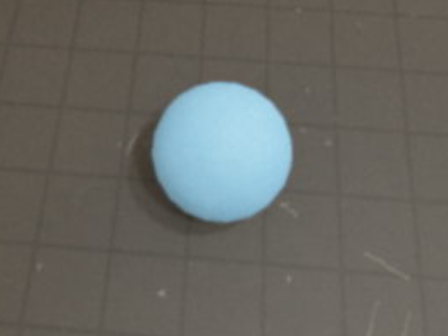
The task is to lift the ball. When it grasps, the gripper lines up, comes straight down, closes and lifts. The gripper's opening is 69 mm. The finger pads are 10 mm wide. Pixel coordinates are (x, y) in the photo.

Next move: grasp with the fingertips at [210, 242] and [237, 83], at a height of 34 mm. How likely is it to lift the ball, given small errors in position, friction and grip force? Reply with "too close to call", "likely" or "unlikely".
likely
